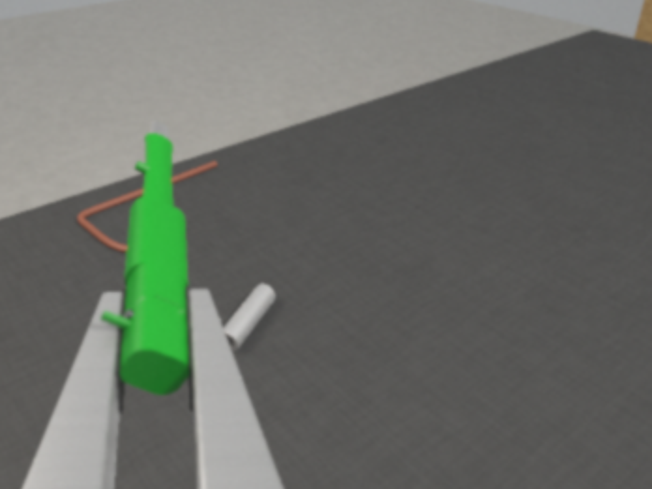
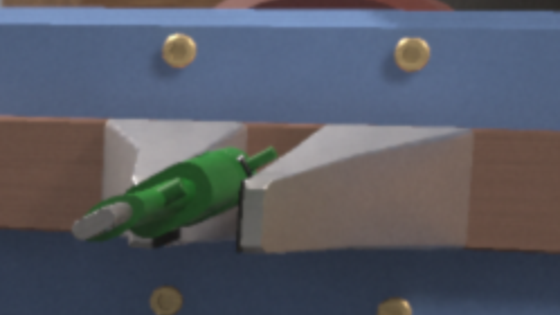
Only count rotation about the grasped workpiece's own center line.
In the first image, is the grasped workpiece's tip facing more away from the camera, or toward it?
away
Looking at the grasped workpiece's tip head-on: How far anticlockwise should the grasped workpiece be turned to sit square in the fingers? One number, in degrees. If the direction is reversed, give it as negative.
-30
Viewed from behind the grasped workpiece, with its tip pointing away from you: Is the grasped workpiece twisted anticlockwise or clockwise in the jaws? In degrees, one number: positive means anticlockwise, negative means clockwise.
-30
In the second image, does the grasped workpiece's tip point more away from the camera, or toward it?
toward
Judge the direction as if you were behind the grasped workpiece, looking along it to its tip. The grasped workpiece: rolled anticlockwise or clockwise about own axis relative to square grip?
clockwise
